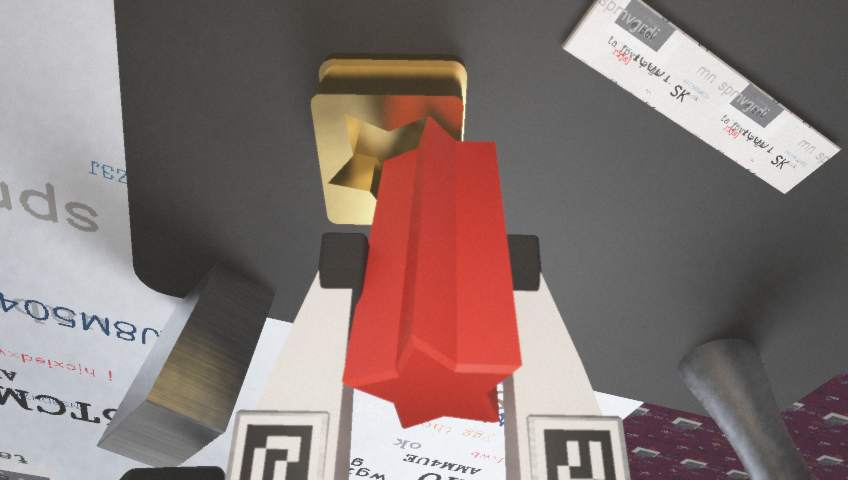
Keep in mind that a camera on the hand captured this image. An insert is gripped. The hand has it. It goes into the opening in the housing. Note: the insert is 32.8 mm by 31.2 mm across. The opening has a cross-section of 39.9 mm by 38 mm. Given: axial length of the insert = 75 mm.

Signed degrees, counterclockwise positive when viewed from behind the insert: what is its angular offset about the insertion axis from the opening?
-22.2

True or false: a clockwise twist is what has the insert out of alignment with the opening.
True

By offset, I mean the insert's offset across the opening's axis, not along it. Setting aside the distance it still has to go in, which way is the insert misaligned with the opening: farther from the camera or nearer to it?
Nearer

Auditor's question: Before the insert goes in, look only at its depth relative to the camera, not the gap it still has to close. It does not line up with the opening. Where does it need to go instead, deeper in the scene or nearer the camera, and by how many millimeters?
Deeper in the scene, 3.4 mm

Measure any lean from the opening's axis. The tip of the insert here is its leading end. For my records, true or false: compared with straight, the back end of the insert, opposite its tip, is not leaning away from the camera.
False

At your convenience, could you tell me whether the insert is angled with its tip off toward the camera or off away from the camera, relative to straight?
Toward

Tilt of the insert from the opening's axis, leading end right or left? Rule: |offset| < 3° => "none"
none

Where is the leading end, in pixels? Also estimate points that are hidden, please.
(442, 164)

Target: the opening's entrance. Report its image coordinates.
(389, 166)

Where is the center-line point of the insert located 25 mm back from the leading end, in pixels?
(440, 218)

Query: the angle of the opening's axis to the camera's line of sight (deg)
30.8

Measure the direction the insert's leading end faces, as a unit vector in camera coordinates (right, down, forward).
[0.05, -0.68, 0.73]

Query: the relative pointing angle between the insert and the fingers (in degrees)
24.5

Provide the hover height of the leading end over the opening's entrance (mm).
2.9

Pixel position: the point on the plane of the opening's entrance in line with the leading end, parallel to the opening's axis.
(442, 160)

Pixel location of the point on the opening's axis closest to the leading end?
(389, 171)
